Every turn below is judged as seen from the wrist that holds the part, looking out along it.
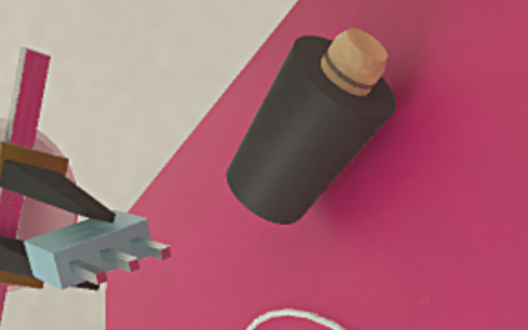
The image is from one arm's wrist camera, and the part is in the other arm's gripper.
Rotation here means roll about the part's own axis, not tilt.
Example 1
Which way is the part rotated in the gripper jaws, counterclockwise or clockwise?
Clockwise
